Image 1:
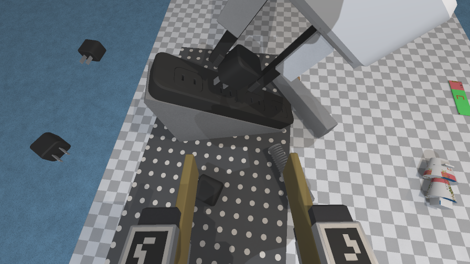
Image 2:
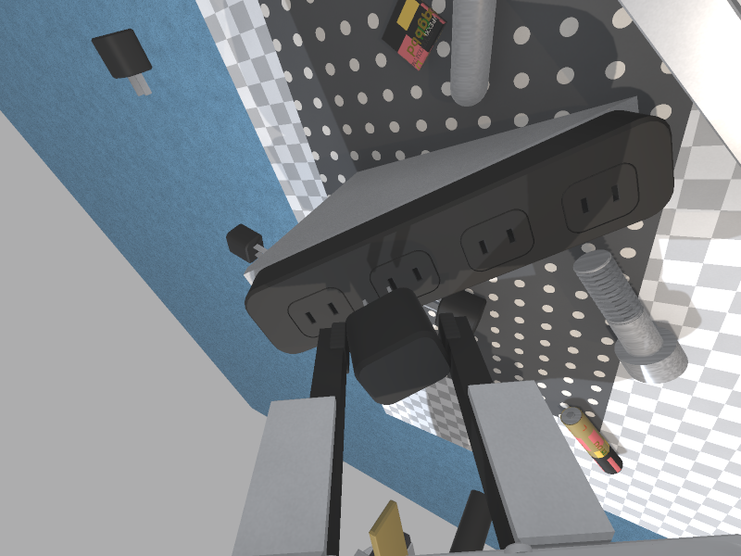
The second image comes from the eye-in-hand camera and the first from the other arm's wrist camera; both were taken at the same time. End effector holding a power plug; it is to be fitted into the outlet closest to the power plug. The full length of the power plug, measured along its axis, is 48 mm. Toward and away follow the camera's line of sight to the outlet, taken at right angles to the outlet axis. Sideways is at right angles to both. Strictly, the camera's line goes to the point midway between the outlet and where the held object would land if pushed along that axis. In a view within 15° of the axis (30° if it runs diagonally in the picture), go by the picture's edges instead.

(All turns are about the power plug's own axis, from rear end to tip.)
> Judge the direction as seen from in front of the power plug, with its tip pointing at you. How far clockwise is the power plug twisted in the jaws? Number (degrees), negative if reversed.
22
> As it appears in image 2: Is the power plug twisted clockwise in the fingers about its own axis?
no
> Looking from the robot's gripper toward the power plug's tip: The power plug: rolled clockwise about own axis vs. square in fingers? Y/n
no
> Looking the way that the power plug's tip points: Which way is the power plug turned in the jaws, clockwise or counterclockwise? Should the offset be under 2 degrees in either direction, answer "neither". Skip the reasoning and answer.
counterclockwise
